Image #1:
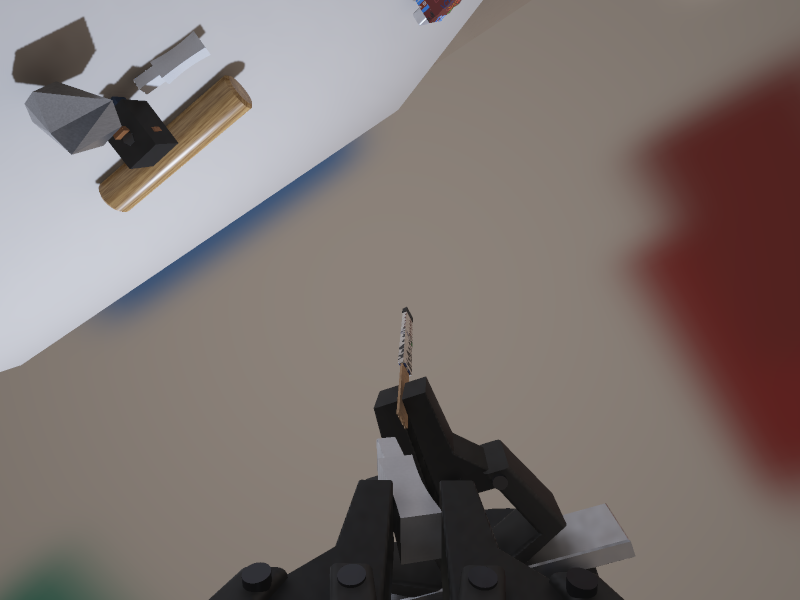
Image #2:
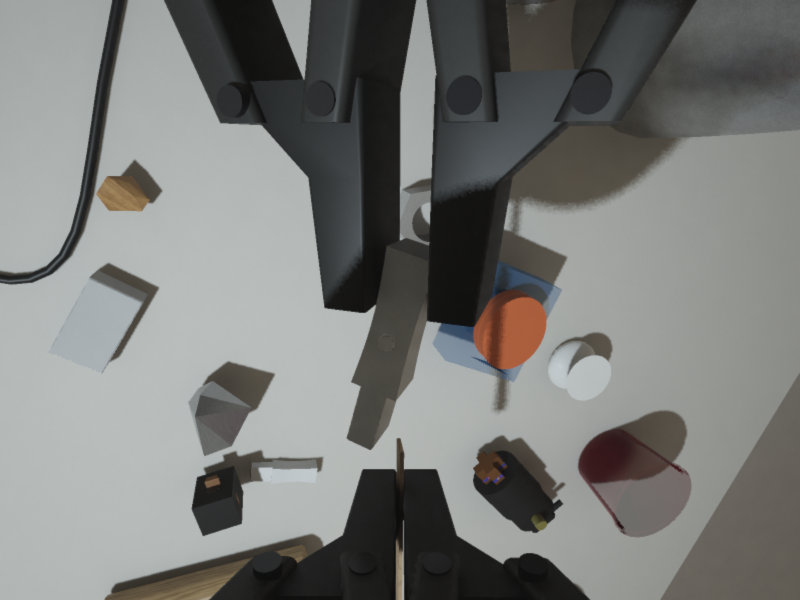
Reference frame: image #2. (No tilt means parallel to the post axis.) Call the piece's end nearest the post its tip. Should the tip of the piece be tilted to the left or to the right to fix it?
The tip should be tilted to the right.
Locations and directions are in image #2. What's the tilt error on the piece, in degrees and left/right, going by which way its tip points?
14° left
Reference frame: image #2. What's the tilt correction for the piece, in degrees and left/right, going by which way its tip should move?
14° right
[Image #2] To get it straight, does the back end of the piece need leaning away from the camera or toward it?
Away from the camera
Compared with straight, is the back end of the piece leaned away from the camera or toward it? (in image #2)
Toward the camera
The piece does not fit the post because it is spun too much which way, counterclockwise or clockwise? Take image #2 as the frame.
clockwise
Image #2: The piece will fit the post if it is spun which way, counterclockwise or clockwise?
counterclockwise
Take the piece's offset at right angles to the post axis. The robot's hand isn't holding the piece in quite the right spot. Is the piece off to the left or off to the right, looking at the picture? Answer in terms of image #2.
It's off to the left.
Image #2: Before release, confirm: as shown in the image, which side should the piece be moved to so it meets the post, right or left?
Right
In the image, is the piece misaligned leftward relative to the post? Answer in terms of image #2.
Yes
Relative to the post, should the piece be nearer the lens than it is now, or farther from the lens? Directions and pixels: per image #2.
Farther
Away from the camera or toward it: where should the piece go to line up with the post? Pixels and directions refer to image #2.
Away from it
